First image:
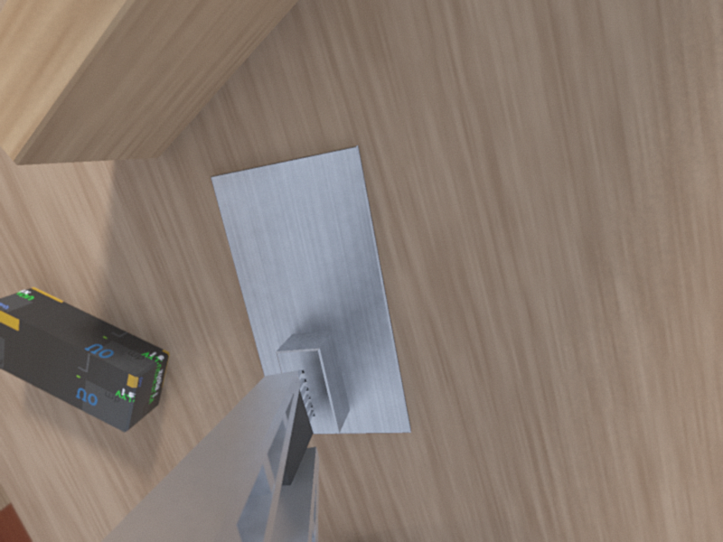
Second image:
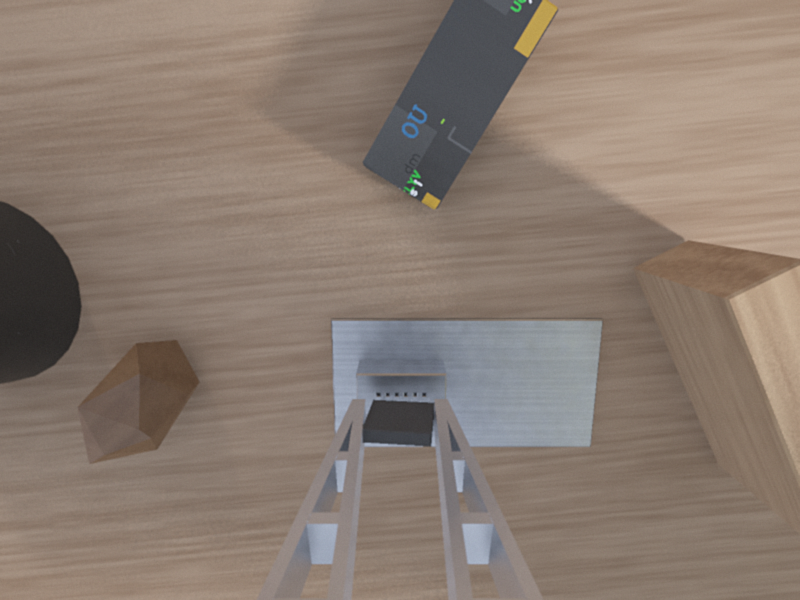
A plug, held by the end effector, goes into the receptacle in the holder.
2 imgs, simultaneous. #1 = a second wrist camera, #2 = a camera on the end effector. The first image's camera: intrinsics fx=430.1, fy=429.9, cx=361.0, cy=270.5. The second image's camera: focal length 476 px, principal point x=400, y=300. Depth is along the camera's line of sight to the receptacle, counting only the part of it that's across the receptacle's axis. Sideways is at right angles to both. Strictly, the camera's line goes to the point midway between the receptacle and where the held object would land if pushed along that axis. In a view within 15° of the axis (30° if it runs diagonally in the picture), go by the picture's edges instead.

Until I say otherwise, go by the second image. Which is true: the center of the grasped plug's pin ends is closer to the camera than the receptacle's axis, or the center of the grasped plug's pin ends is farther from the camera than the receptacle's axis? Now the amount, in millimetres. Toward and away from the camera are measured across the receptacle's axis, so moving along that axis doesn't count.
0 mm
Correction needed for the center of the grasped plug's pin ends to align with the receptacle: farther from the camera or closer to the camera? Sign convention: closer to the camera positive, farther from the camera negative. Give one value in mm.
0
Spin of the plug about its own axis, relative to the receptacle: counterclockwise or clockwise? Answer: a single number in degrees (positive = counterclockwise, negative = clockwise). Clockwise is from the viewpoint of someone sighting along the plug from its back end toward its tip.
0
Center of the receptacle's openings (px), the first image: x=307, y=393
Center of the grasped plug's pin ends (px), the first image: x=306, y=391
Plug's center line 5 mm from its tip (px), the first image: x=300, y=404
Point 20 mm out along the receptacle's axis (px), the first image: x=275, y=443
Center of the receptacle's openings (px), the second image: x=401, y=394
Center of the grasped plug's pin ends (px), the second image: x=405, y=397
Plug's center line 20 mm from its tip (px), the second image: x=397, y=433
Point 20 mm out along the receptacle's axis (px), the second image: x=401, y=429
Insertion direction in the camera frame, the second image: [0.00, -0.22, 0.98]
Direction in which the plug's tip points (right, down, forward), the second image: [0.11, -0.22, 0.97]
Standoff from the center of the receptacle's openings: 1 mm
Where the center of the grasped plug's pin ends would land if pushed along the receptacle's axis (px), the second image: x=405, y=396
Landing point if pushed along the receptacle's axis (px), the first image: x=307, y=389
